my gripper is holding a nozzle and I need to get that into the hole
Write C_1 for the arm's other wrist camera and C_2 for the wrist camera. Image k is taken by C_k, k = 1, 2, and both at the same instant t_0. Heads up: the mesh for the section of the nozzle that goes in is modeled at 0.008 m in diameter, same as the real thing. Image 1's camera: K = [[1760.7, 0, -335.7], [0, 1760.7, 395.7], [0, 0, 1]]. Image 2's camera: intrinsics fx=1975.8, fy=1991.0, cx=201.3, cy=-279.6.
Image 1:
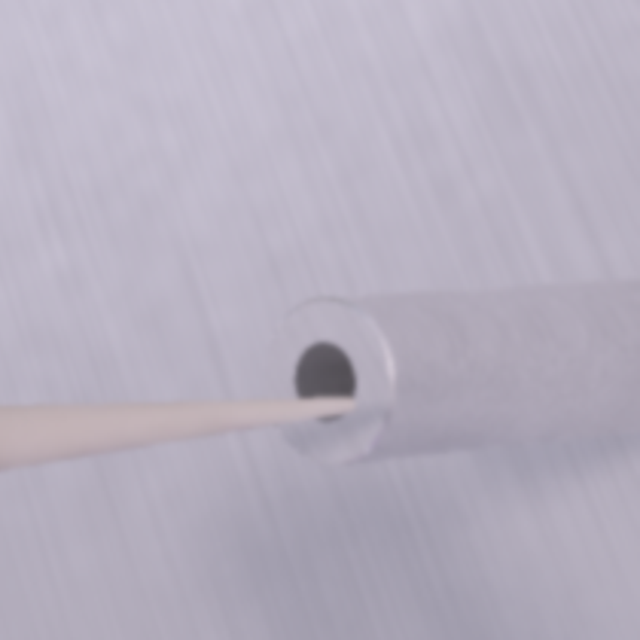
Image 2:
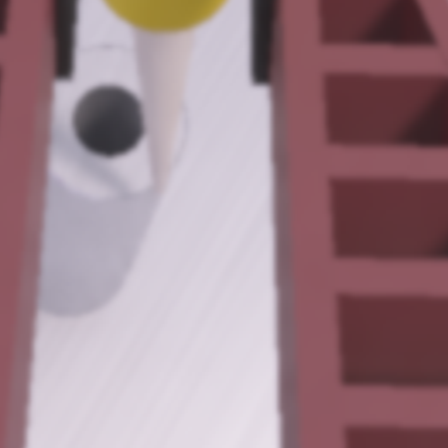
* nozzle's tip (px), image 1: [350, 404]
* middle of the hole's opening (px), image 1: [324, 381]
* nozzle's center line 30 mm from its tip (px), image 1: [105, 428]
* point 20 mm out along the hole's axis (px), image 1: [192, 393]
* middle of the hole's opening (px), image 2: [109, 120]
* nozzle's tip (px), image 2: [159, 188]
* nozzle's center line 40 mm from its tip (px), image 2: [163, 30]
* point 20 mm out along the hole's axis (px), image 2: [126, 67]
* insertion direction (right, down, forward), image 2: [-0.14, 0.48, 0.87]
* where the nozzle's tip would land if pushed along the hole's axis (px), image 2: [151, 208]
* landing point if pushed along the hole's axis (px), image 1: [407, 399]
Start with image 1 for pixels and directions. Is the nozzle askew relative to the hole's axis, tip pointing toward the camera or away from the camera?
toward
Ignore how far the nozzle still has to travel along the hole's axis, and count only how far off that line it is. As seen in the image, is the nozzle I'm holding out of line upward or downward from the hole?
downward
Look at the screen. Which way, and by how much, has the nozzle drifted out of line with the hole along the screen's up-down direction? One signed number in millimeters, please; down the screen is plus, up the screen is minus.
+2.9 mm
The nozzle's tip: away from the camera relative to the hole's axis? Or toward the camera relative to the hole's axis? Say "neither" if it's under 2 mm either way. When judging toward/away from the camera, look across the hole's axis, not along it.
toward
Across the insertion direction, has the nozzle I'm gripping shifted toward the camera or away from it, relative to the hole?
It has shifted toward the camera.
